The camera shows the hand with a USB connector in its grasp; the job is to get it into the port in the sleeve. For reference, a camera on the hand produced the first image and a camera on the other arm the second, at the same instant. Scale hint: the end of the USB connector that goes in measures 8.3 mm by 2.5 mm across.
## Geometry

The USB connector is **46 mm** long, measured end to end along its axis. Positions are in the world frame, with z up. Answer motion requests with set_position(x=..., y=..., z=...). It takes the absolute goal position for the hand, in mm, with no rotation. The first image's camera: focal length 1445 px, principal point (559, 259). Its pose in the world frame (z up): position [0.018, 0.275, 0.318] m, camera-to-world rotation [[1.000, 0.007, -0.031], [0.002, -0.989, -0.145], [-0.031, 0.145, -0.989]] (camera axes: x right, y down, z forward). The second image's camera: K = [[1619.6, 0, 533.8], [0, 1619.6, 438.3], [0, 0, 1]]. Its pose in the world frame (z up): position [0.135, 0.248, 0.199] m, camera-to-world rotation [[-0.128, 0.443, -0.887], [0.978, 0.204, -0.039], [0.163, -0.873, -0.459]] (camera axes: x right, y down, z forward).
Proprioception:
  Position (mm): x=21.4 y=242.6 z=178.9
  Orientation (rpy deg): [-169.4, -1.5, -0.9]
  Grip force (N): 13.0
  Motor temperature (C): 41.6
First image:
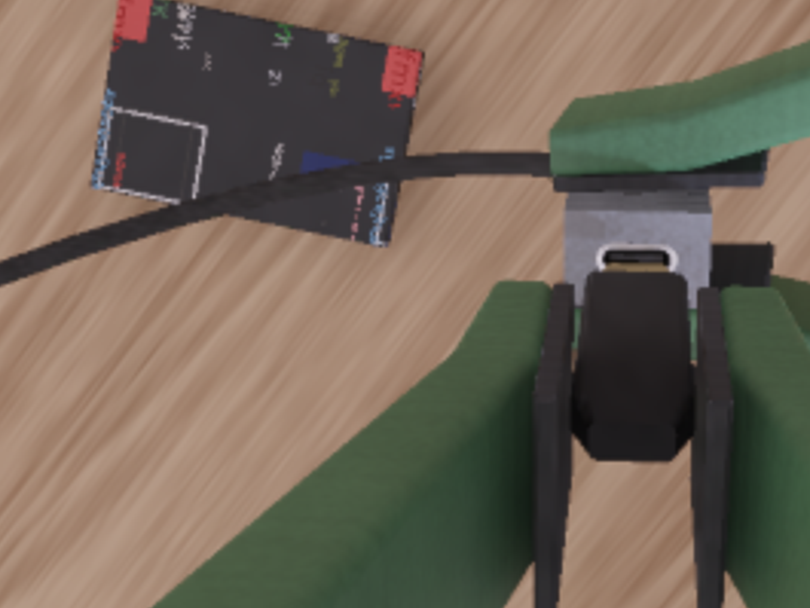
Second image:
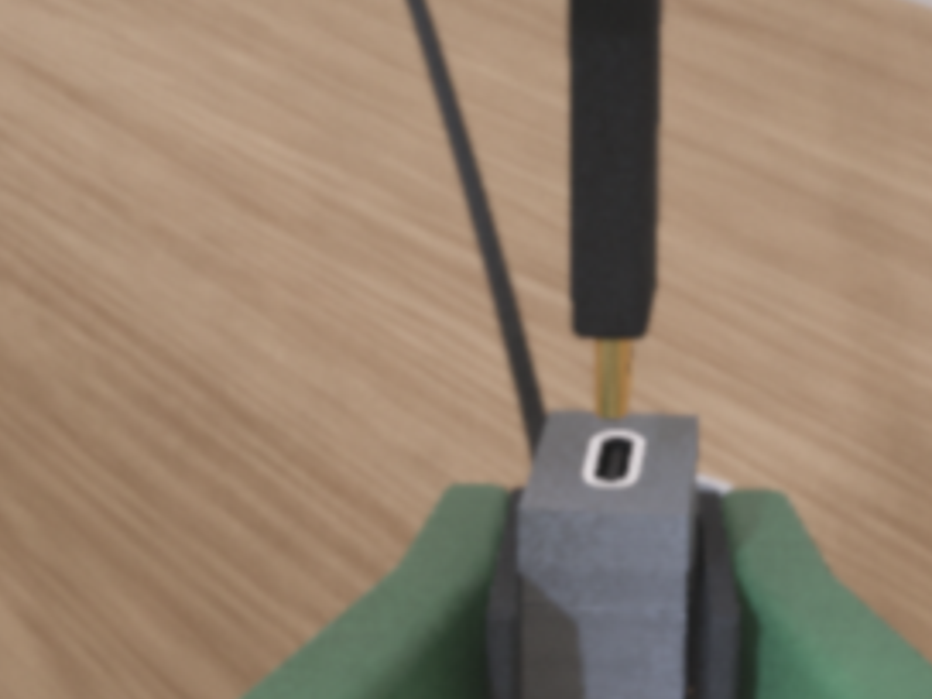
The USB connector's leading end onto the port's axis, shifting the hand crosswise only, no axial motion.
set_position(x=21.4, y=242.6, z=178.9)
